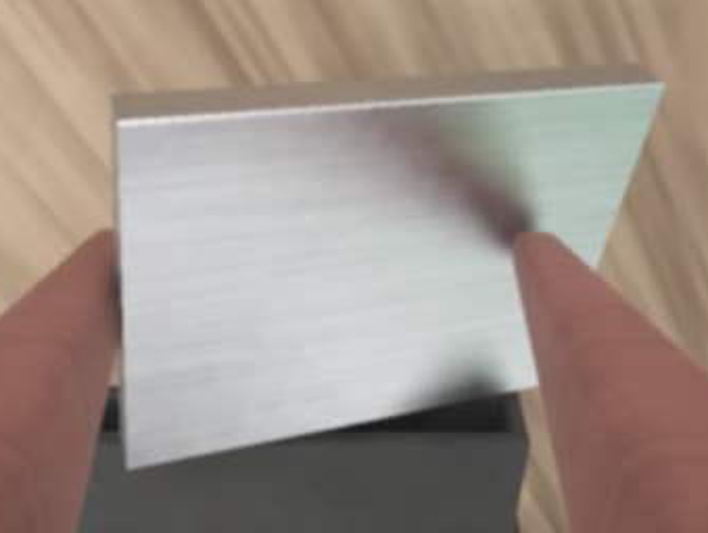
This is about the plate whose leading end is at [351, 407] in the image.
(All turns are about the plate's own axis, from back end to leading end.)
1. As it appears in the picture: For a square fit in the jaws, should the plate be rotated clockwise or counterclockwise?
Clockwise
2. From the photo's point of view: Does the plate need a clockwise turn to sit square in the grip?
Yes
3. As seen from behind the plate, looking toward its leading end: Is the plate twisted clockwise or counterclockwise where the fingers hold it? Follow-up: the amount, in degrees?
19 degrees counterclockwise
